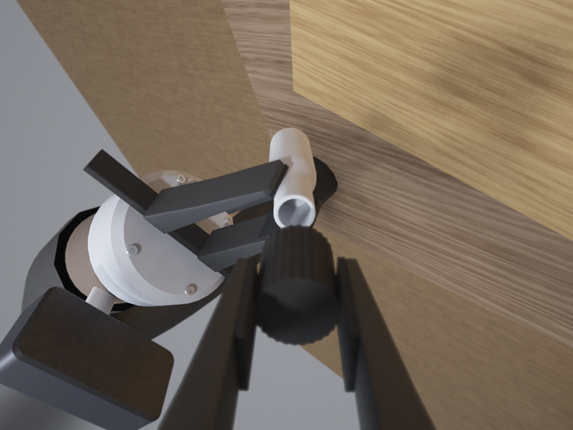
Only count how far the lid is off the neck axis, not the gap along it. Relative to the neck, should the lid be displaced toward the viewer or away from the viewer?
Toward the viewer
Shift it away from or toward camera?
Toward
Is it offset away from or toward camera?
Away
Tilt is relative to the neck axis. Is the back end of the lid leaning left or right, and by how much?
Left, 2°
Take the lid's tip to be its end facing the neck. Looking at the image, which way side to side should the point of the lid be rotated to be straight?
Left
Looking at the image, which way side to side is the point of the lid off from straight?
Right
